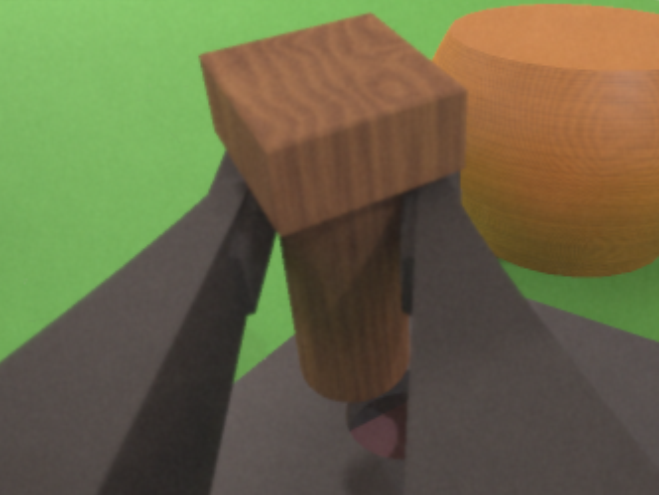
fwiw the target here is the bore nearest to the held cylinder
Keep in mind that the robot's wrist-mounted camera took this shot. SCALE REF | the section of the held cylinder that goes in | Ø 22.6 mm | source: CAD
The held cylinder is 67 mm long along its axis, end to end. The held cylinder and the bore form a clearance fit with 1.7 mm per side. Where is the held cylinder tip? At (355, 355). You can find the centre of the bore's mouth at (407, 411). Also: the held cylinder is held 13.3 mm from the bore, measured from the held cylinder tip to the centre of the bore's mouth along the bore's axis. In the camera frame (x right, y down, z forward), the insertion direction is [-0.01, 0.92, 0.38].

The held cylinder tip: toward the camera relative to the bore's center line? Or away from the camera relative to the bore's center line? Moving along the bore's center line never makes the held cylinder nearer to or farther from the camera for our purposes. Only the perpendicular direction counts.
away

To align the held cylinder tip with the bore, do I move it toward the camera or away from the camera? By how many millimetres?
2.3 mm toward

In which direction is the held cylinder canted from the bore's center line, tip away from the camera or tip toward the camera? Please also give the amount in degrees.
12 degrees away

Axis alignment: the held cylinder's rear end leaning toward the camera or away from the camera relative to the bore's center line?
toward

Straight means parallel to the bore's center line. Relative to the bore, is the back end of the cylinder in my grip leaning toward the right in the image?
No
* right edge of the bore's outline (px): (468, 408)
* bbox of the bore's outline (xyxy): [345, 369, 468, 459]
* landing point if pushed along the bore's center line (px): (356, 405)
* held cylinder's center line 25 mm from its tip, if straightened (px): (351, 249)
